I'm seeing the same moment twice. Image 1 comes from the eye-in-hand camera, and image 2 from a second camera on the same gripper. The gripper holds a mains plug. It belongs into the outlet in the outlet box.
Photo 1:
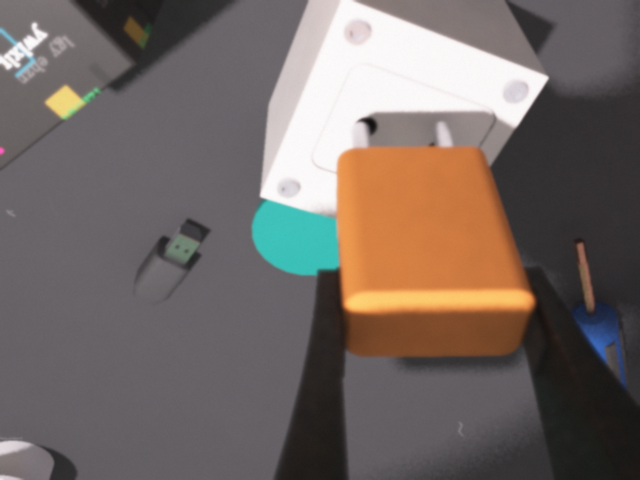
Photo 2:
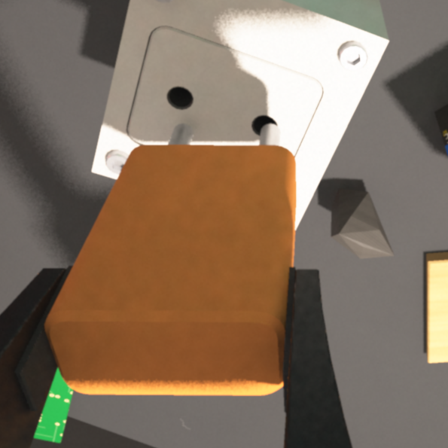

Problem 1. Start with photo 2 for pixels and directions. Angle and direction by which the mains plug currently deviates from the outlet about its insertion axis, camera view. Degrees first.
21° counterclockwise

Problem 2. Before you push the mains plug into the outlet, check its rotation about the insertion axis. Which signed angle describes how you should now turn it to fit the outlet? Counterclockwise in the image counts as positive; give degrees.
-21°

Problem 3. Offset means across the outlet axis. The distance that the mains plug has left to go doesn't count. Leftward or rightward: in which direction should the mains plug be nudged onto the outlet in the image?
Leftward

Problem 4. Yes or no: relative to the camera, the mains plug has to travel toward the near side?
Yes

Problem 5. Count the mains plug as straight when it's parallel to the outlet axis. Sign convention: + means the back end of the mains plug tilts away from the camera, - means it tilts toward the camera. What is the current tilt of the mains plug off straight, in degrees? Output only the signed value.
-2
